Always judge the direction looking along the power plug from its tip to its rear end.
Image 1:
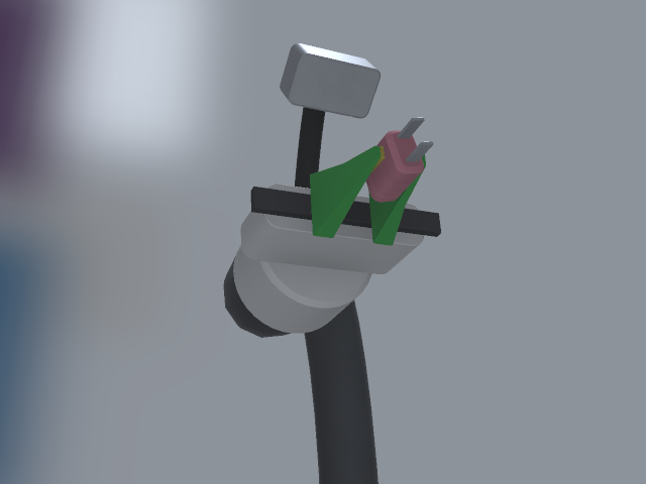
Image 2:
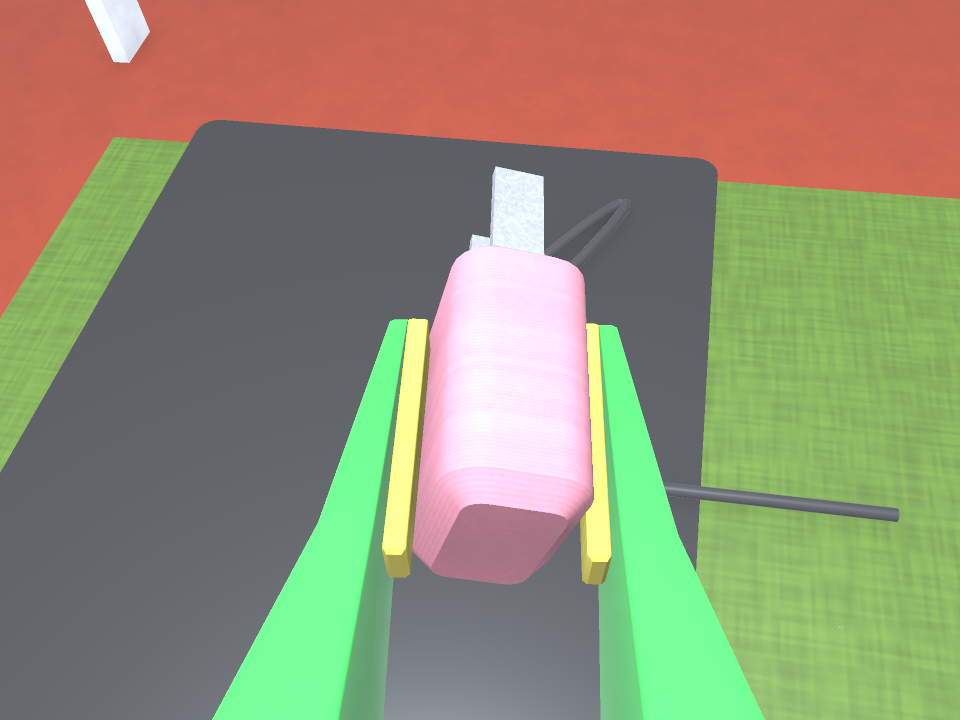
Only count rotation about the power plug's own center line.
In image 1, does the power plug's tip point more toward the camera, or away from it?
Toward
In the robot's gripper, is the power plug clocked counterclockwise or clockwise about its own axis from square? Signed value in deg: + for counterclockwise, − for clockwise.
14
